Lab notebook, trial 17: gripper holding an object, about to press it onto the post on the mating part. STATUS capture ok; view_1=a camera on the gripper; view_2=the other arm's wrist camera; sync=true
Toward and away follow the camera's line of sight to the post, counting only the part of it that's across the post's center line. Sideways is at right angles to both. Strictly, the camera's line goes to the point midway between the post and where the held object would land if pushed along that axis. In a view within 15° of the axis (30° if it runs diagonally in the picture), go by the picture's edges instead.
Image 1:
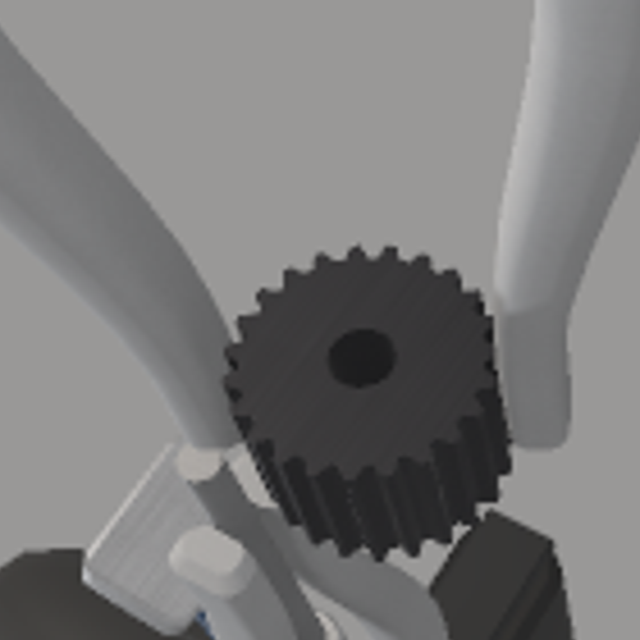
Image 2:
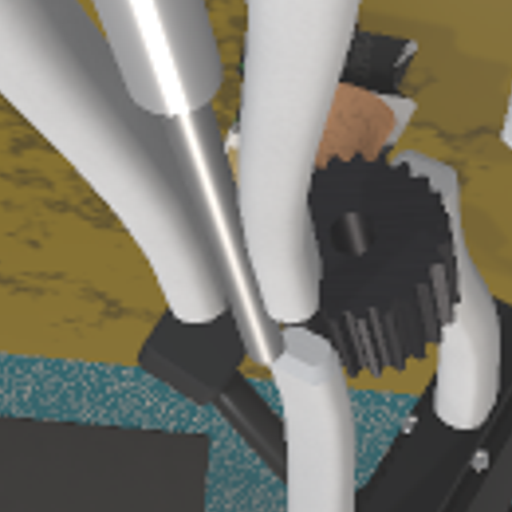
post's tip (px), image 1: (199, 460)
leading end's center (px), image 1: (389, 447)
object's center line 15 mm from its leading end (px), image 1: (370, 385)
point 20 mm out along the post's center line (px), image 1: (152, 385)
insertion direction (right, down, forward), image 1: [0.01, 0.41, 0.91]
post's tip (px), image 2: (266, 346)
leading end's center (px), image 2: (352, 233)
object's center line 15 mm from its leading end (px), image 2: (365, 279)
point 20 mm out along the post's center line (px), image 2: (283, 399)
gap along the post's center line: 2.7 mm
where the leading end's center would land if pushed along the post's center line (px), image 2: (351, 225)
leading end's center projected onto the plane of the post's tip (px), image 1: (392, 457)

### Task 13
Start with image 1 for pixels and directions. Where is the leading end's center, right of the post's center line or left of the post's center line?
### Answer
right

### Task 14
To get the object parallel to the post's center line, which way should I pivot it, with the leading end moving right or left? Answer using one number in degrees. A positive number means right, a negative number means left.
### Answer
2

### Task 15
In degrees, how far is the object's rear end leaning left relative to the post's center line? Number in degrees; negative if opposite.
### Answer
-2

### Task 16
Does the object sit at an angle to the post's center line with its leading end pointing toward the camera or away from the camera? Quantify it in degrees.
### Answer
2° toward
